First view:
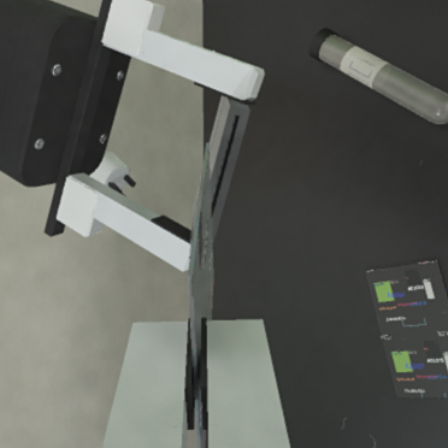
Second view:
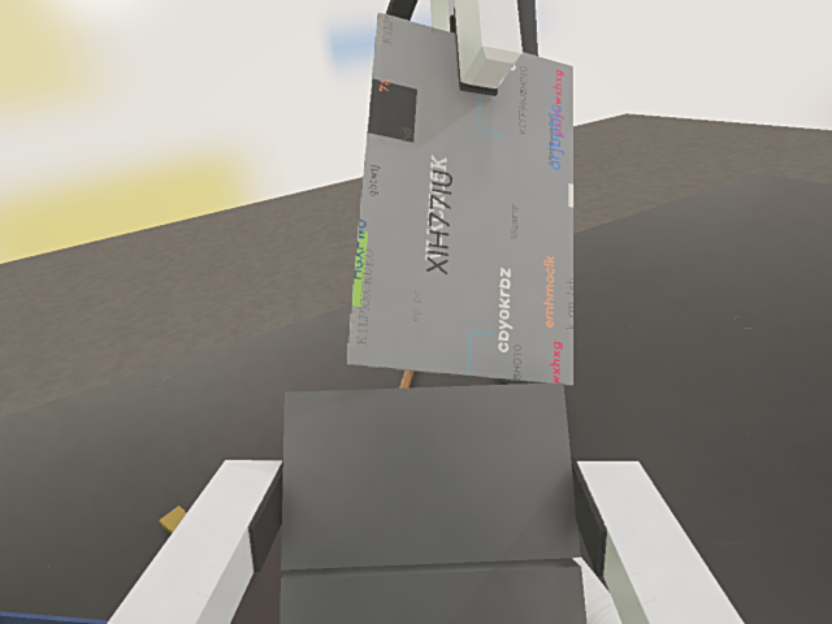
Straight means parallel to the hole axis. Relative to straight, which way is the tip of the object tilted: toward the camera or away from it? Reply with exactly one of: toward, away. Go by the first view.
toward
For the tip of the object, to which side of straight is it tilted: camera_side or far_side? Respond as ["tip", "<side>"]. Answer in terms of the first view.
["tip", "camera_side"]
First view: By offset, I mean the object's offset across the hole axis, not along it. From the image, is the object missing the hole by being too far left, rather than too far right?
Yes
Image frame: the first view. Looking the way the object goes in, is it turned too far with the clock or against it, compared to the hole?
Against it
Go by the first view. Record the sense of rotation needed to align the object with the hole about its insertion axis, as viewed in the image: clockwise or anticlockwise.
clockwise
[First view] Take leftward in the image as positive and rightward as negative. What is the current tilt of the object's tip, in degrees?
-3°
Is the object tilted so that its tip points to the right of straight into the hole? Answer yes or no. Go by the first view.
yes
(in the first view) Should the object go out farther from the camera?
No
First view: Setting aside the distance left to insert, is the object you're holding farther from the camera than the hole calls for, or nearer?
Farther
